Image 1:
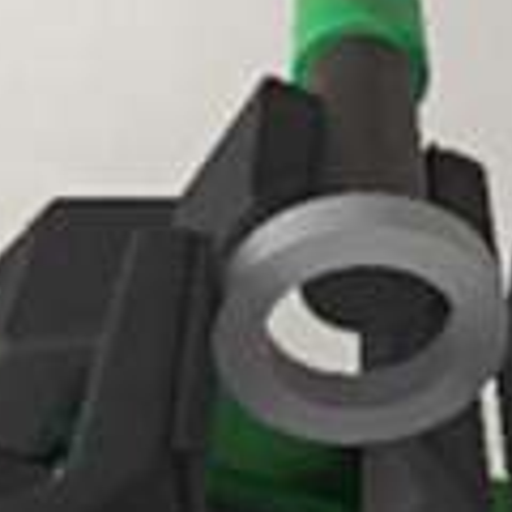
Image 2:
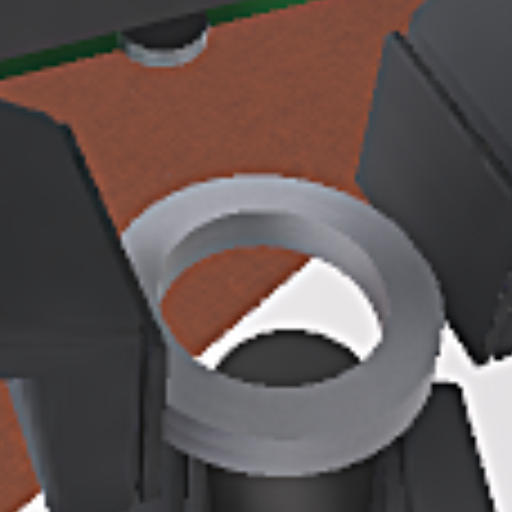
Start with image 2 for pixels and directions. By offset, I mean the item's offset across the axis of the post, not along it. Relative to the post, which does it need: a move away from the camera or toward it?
toward

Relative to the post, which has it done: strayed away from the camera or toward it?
away

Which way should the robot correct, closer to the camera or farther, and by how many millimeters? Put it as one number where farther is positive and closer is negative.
-2.2 mm

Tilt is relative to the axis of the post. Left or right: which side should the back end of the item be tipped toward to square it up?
Left

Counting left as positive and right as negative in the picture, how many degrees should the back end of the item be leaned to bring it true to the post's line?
4.0°

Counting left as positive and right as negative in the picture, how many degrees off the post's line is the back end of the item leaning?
-4.0°

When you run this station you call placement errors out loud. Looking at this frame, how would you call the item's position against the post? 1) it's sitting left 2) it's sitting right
1
